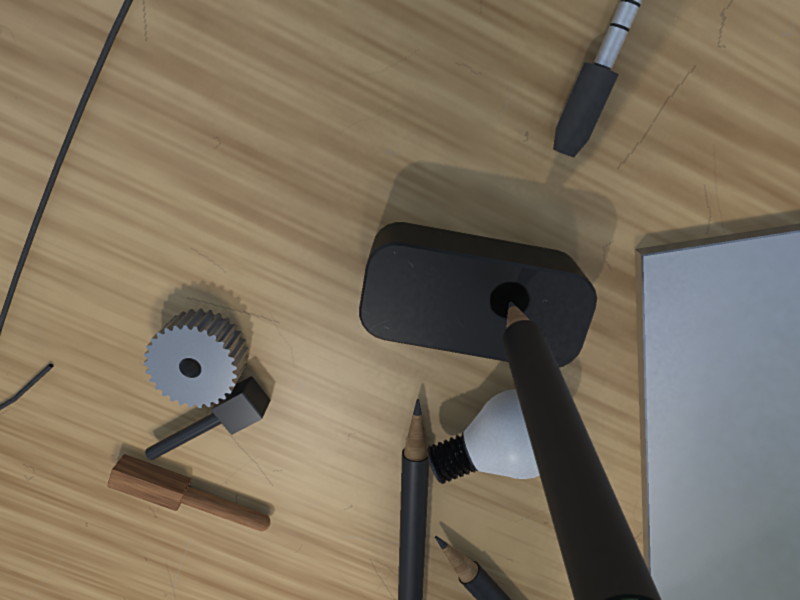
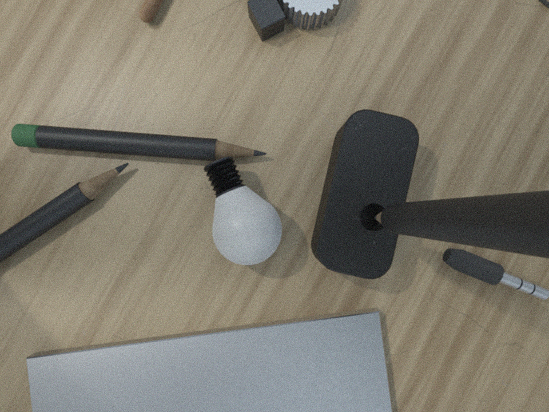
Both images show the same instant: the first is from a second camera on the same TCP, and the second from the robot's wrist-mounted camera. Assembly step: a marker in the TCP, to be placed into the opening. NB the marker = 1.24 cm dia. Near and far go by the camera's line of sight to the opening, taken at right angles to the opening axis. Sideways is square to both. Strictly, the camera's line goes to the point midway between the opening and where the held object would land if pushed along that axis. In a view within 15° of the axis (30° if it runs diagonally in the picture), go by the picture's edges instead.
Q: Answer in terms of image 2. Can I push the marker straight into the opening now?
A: Yes. It's lined up and straight, so guide it straight in.
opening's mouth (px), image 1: (509, 301)
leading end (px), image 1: (510, 303)
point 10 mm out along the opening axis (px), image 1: (513, 312)
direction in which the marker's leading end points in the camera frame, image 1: [0.04, -0.38, 0.92]
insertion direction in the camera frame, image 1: [0.04, -0.38, 0.93]
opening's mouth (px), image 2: (374, 217)
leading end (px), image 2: (375, 217)
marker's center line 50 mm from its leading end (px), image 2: (418, 219)
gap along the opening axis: 2.3 mm
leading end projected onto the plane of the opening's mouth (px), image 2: (374, 217)
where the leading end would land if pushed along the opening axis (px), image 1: (509, 301)
